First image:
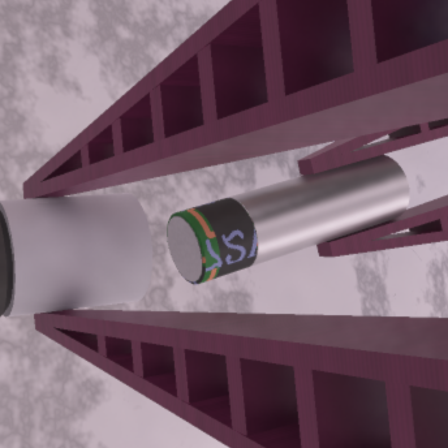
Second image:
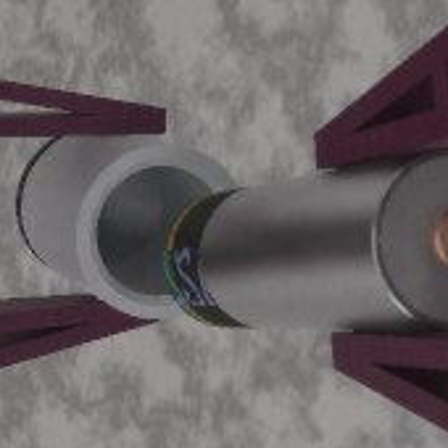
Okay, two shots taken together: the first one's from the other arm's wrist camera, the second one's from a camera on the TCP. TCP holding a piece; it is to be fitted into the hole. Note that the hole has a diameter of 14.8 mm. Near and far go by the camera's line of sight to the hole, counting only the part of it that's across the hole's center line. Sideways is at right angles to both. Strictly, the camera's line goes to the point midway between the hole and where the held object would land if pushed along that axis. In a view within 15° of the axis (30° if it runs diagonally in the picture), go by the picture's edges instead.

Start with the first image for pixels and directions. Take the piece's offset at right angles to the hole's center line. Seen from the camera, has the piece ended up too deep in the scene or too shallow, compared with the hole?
Too deep
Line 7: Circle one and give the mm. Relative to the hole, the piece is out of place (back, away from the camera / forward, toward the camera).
Back, away from the camera, 2.6 mm
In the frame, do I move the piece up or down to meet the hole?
up
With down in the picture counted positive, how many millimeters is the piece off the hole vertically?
1.3 mm
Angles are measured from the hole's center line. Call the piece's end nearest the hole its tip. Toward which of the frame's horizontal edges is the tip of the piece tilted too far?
Toward the bottom edge
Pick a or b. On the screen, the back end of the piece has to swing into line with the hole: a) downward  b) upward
a
